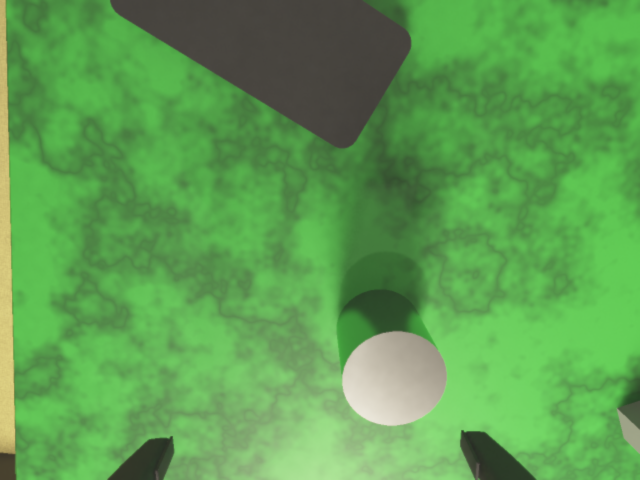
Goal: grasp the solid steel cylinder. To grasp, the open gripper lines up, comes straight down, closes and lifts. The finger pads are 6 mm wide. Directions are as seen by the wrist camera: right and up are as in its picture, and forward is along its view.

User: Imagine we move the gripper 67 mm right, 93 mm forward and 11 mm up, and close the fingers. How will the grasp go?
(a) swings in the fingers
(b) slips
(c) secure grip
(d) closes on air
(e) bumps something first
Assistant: e

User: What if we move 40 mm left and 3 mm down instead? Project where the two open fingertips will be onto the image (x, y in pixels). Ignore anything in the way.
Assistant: (54, 452) and (341, 445)

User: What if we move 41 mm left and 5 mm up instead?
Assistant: (51, 428) and (339, 422)
